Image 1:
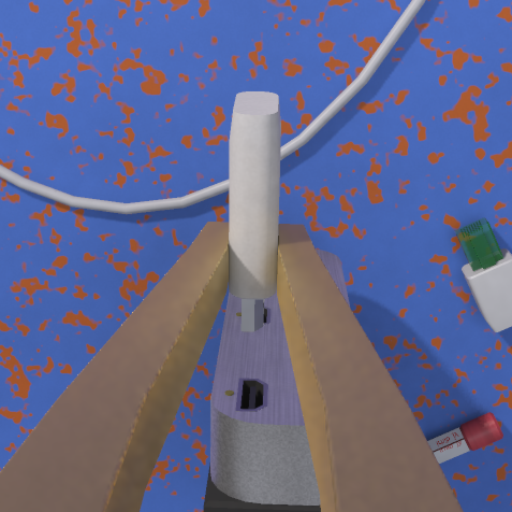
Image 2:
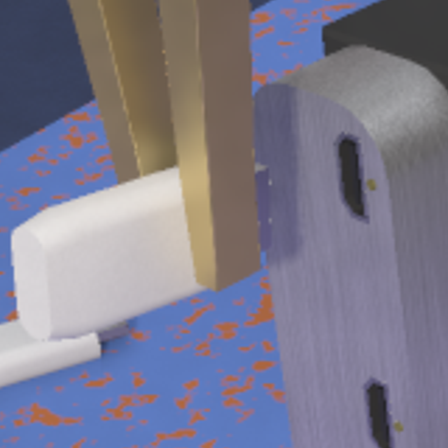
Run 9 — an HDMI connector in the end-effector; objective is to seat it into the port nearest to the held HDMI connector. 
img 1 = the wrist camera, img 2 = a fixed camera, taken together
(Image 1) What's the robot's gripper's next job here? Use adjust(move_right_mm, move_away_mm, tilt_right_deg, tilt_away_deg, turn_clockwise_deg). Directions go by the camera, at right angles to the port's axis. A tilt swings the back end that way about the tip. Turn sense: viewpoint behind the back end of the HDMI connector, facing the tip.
adjust(0.3, 3.1, 0, 7, 0)
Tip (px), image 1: (253, 316)
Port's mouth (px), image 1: (252, 394)
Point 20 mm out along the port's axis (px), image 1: (254, 311)
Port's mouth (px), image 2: (351, 176)
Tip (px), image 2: (262, 204)
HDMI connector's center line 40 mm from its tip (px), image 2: (66, 272)
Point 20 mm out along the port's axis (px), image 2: (263, 220)
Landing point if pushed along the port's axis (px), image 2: (350, 160)
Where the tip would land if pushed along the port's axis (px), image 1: (251, 400)
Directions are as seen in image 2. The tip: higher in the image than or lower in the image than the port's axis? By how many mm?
Higher, 2.5 mm
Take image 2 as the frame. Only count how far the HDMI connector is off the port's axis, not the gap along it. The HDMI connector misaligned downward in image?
No
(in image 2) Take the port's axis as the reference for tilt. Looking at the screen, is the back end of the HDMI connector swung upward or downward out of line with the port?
upward
